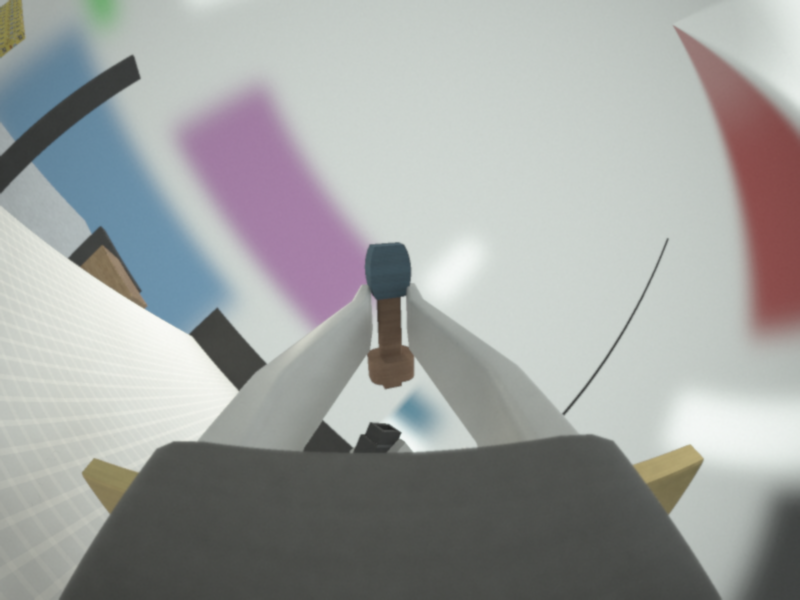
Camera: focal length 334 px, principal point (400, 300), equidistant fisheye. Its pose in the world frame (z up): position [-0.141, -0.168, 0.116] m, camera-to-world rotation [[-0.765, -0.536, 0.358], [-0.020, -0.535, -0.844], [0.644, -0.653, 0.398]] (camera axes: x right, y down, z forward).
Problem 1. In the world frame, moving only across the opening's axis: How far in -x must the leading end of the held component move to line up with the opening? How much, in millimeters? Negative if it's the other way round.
5

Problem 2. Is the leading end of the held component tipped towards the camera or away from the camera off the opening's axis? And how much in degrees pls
Away, 26.4°

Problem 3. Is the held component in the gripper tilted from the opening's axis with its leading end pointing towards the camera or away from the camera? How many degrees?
Away, 26.4°

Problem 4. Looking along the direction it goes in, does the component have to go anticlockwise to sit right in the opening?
Yes

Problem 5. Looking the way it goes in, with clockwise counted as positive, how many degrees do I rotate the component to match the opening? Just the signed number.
-23.7

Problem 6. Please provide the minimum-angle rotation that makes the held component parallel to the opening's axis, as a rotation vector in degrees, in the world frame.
[29, -15, -1]

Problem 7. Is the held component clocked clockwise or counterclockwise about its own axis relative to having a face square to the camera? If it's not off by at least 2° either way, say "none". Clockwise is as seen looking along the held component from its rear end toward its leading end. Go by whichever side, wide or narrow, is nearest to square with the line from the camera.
Counterclockwise

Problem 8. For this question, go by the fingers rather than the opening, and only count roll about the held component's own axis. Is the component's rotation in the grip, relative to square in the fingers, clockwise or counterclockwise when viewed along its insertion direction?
Counterclockwise

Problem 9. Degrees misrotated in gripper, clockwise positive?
-16.9°

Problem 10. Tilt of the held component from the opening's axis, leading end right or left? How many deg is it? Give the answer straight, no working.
Right, 19.4°

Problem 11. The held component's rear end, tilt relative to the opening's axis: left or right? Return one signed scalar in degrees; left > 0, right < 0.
19.4

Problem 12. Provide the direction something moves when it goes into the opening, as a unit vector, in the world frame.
[-0.25, -0.42, -0.87]

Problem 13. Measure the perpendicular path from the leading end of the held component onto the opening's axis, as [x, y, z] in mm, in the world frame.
[-5.0, -0.9, 1.8]
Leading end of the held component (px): (391, 385)
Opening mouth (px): (386, 427)
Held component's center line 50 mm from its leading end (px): (388, 290)
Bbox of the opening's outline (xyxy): [375, 424, 396, 430]
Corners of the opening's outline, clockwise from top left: (375, 424), (388, 425), (396, 430), (383, 429)
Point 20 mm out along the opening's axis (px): (400, 392)
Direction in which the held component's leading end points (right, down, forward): [0.02, 0.95, 0.32]

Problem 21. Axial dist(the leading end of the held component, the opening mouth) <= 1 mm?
No
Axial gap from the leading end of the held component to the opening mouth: 22 mm
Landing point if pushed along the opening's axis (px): (376, 423)
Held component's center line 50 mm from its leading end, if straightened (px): (428, 293)
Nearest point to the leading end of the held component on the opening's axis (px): (401, 389)
